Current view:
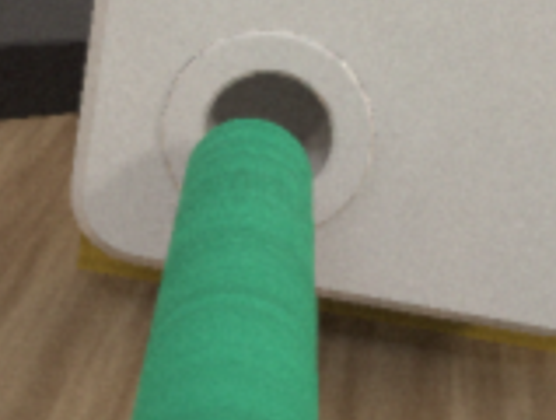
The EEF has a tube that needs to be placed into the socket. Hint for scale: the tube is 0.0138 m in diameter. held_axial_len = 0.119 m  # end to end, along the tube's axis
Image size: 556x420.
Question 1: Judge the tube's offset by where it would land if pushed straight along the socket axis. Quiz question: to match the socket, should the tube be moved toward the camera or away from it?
Toward it
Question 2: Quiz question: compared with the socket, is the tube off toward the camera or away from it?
Away from it
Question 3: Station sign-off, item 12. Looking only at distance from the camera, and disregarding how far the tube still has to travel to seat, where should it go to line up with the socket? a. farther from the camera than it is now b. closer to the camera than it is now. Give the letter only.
b
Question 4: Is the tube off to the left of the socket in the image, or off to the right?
It's off to the left.
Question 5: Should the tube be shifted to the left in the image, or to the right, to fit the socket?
It should be shifted to the right.
